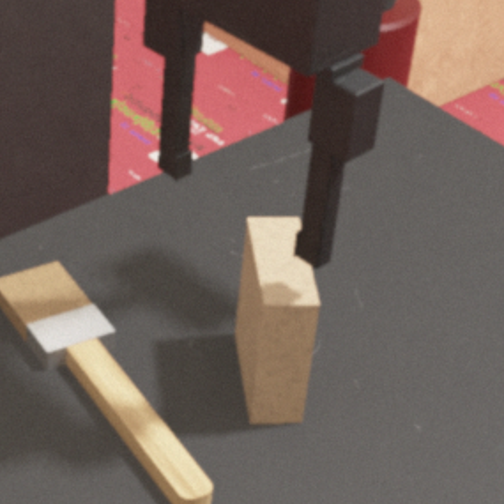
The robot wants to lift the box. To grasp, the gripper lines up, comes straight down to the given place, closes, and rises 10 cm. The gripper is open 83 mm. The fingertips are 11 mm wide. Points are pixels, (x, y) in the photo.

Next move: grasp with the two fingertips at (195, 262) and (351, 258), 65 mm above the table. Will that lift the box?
Yes.
